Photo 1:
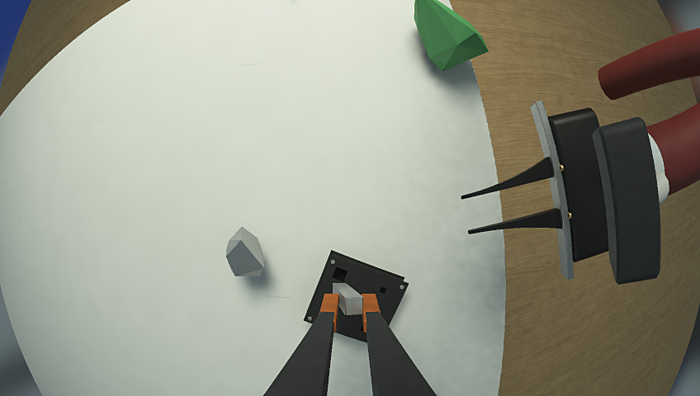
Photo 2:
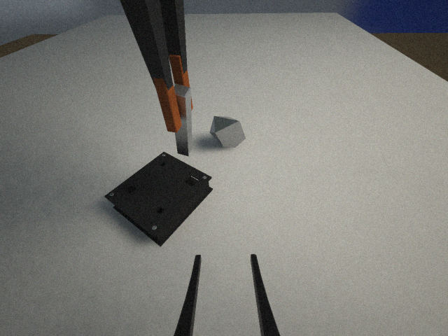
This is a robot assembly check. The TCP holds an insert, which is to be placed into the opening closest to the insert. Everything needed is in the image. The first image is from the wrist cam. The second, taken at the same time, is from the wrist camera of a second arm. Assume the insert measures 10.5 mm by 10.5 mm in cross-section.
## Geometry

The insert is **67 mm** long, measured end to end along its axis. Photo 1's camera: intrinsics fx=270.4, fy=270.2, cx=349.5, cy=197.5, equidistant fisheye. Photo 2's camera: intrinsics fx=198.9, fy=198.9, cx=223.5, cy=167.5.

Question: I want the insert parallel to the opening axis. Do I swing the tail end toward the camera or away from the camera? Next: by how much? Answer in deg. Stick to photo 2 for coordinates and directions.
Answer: 14° away
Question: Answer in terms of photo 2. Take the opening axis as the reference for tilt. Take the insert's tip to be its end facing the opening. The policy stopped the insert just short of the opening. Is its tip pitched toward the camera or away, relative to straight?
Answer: Its tip is pitched away from the camera.
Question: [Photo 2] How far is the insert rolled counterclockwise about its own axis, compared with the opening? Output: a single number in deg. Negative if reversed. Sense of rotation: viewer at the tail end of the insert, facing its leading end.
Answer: 22
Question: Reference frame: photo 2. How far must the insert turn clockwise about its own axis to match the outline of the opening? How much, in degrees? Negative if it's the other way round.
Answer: 22
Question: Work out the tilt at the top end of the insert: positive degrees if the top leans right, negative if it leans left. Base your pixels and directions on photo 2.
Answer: +5°
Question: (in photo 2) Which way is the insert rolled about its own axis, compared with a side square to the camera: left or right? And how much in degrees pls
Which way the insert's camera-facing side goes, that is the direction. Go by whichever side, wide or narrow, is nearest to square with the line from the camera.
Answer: Can't tell exactly from this view: probably between 38° left and 5° left. A closer look or another angle would help.
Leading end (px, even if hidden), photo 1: [339, 289]
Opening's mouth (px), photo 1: [339, 274]
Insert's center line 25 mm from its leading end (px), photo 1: [343, 294]
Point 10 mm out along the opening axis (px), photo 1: [339, 277]
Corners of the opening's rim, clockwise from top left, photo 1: [336, 267], [347, 271], [343, 282], [331, 278]
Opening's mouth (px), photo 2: [191, 180]
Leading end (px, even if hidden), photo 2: [185, 150]
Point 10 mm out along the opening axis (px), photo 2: [190, 174]
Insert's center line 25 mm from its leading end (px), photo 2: [183, 132]
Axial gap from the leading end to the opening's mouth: 43.6 mm
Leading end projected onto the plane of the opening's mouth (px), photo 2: [191, 181]
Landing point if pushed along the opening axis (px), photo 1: [340, 274]
